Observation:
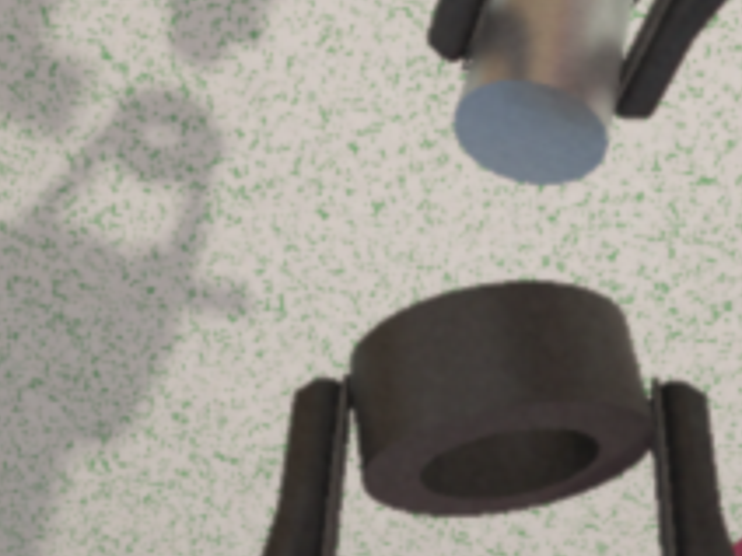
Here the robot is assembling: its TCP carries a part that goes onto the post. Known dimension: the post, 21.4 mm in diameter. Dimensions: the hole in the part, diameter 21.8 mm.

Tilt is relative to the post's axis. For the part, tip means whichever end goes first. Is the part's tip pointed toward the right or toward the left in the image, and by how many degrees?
Toward the left, 21°
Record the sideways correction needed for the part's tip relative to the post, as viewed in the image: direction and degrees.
Right, 21°
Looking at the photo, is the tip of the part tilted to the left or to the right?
To the left.
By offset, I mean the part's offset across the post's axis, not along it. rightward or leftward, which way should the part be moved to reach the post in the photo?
leftward
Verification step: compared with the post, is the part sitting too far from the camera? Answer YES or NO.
YES
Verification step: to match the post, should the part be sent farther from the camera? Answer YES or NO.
NO
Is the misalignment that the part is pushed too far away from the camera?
Yes
